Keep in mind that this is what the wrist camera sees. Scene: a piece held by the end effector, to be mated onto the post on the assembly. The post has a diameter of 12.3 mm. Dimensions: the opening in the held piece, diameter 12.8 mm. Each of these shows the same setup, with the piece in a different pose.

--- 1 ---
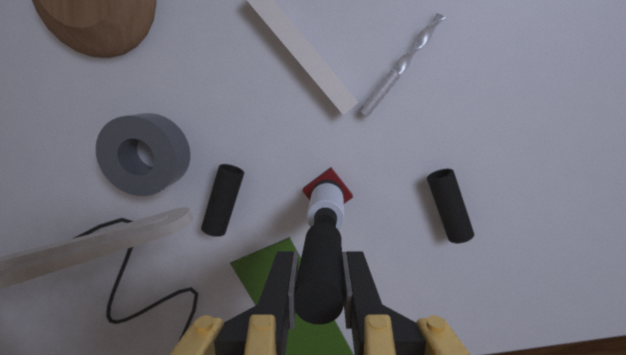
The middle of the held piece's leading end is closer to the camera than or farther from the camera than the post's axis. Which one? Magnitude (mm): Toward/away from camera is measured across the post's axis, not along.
0.0 mm
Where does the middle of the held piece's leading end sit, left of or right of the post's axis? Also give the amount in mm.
0.1 mm left
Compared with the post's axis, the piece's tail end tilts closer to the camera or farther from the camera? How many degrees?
0°
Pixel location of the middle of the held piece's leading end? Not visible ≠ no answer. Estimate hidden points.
(323, 239)
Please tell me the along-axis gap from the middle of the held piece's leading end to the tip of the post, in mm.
9.7

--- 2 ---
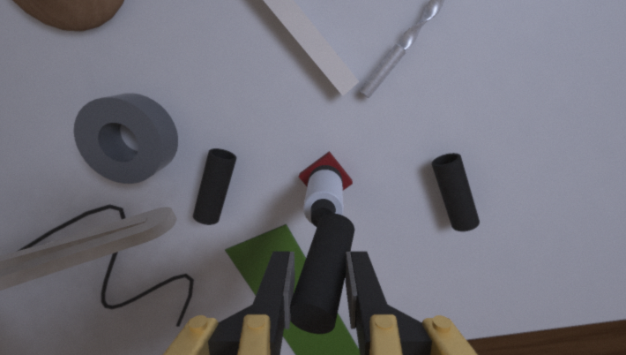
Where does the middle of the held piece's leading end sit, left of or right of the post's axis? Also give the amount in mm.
6.3 mm right
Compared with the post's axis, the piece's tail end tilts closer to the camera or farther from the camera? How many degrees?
13° farther
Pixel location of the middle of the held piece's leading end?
(336, 227)
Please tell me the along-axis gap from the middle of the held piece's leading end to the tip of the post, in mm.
2.4
